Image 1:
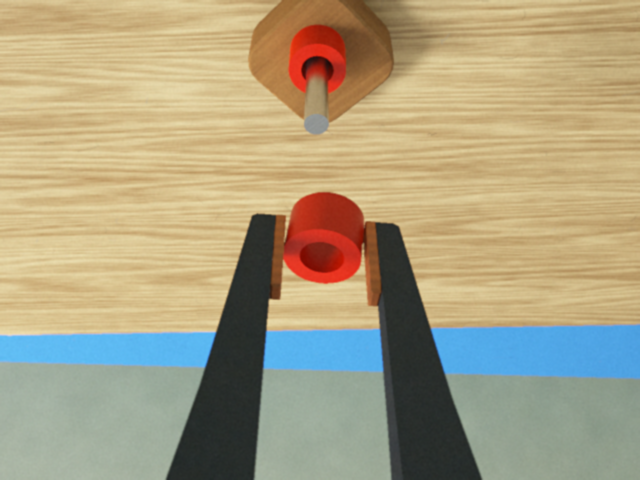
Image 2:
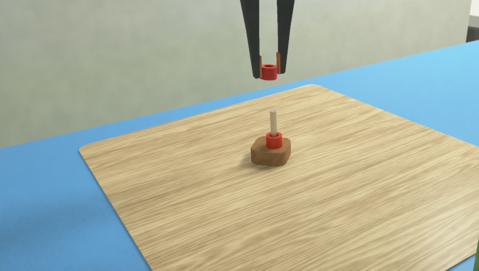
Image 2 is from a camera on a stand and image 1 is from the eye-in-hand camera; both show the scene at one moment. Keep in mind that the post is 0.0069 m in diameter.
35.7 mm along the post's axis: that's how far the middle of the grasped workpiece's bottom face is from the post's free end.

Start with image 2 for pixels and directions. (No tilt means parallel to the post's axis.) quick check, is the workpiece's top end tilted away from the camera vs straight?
yes
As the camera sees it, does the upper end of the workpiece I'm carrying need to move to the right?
No
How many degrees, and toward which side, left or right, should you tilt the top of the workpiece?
5 degrees, left
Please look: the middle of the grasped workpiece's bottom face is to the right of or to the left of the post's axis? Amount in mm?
Left, 4 mm
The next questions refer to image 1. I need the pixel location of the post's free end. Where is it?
(316, 124)
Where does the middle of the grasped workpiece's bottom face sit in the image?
(327, 219)
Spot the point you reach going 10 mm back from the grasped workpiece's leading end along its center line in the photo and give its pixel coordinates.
(323, 249)
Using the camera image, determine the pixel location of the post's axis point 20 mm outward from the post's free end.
(315, 170)
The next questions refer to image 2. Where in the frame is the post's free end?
(273, 110)
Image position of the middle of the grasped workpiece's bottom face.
(268, 78)
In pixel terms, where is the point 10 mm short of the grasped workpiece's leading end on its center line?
(268, 68)
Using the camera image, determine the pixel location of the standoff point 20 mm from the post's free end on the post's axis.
(272, 92)
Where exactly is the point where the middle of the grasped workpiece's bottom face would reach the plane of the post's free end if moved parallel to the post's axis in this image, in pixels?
(269, 110)
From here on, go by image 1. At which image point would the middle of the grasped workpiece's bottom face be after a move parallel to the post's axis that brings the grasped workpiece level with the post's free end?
(327, 130)
